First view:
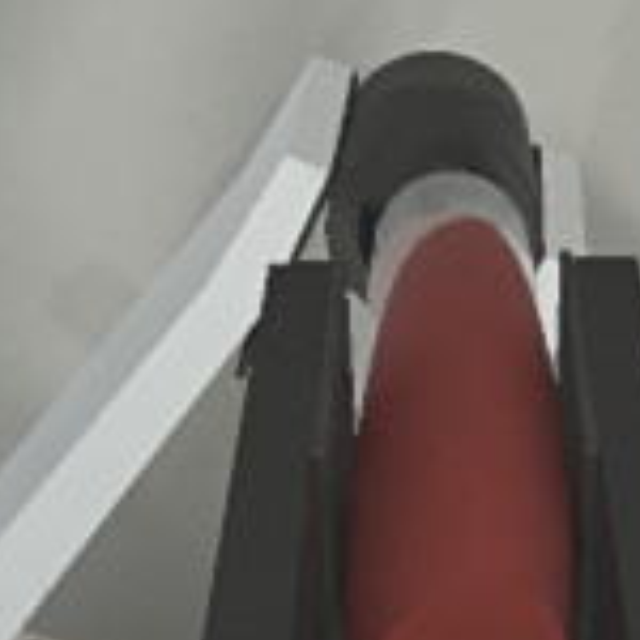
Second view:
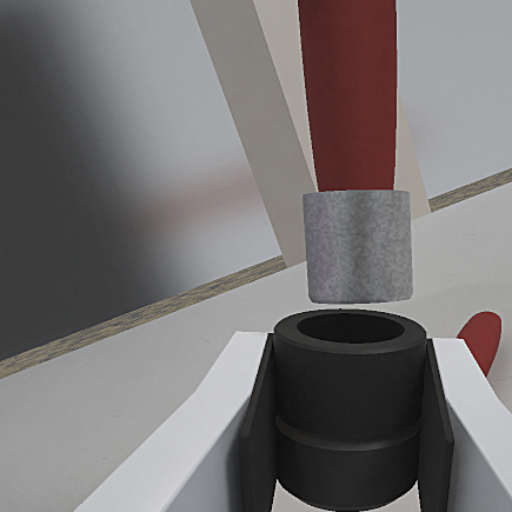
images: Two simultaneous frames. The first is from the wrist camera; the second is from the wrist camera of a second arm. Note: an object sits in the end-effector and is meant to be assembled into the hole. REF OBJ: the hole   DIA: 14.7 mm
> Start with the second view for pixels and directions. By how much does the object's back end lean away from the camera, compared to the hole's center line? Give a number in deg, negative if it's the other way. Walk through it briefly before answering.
If it were straight, the object would be seen about 76° from end-on
It's seen about 86° from end-on
Its back end leans 86 - 76 = 10° away from the camera, so its tip points toward the camera
So: +10
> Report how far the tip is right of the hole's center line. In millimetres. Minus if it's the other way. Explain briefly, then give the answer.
Tip at (361, 299), hole at (351, 327)
Gap along the axis ≈ 3.6 mm
Pushed straight in, it lands at (360, 325)
Its miss has a component of 9.4 px right
Scale that way ≈ 7.31 px/mm
Offset = 9.4 / 7.31 = 1.3 mm
So: +1.3
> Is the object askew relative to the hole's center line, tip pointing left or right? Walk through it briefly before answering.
Tip at (361, 299)
30 mm back along its center line: (349, 60)
If it were straight, that would be at (368, 54)
The difference has a component of 18.4 px left
At about 8.16 px/mm, that's 18.4 / 8.16 = 2.3 mm
Its back end leans asin(2.3 / 30) = 4° that way, so its tip points right
So: Right
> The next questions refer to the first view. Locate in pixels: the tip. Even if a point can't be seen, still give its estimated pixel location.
(451, 244)
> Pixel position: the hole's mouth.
(433, 232)
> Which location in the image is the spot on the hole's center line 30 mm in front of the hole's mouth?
(432, 415)
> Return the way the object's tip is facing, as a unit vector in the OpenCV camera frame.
[0.01, -0.16, 0.99]
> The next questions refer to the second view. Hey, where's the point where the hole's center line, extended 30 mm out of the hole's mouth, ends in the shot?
(356, 85)
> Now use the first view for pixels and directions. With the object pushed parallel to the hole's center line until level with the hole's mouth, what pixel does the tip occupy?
(451, 226)
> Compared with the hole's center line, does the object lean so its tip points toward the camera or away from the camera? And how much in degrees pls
Away, 10°
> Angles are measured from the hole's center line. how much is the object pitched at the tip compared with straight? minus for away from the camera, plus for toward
-10°
